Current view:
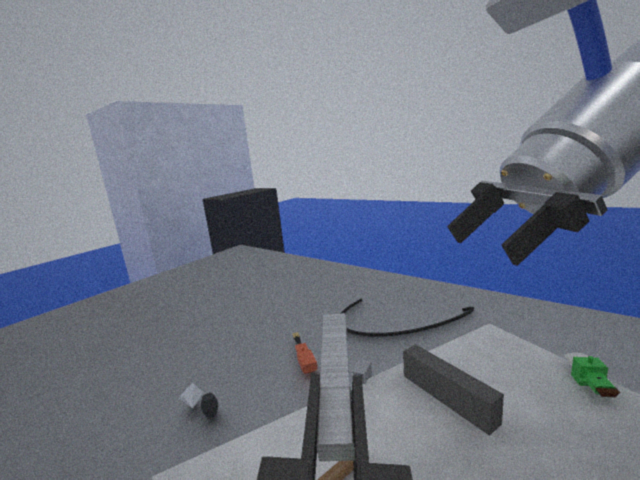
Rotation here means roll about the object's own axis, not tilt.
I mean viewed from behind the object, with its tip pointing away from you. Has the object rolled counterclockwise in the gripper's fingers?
Yes
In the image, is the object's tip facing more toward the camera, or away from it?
Away
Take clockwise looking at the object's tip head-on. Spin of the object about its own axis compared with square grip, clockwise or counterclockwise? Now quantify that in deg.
Clockwise, 5°
